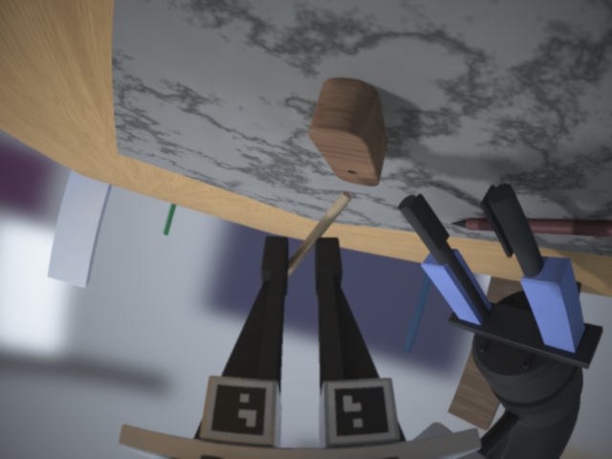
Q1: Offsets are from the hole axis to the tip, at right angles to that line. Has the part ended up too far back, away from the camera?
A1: No
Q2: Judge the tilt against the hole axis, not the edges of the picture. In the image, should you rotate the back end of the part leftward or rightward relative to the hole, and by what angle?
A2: Rightward, 23°
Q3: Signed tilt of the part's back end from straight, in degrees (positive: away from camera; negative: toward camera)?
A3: +27°
